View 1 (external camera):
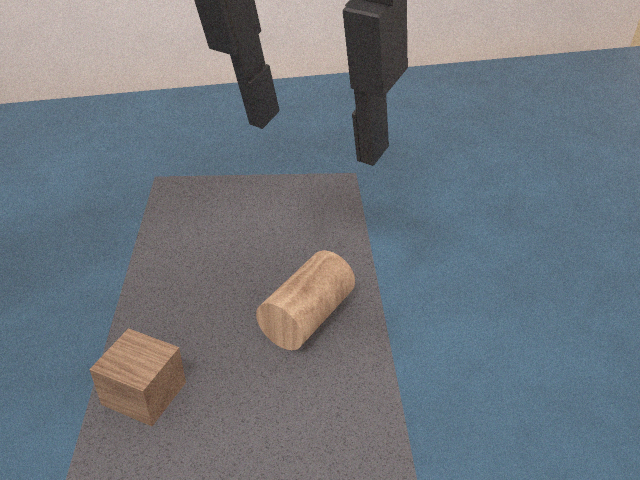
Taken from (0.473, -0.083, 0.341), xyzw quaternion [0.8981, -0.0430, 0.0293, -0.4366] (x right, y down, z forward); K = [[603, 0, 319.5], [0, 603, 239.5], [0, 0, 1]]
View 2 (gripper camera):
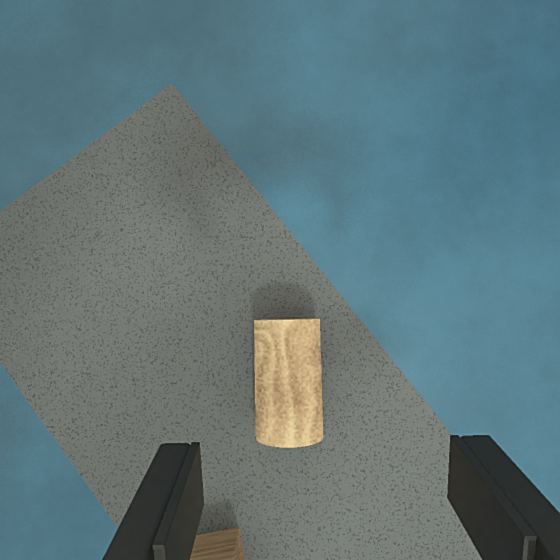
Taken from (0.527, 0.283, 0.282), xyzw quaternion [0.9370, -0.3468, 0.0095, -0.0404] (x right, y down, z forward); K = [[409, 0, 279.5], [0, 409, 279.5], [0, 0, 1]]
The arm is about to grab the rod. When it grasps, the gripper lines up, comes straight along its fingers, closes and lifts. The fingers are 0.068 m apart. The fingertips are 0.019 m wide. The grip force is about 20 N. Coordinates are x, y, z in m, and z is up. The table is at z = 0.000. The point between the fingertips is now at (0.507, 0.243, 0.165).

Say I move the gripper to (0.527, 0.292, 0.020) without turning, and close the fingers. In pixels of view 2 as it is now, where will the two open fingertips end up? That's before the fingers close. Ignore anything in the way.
(222, 304) and (328, 301)

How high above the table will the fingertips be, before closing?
0.020 m

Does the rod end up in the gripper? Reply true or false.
false
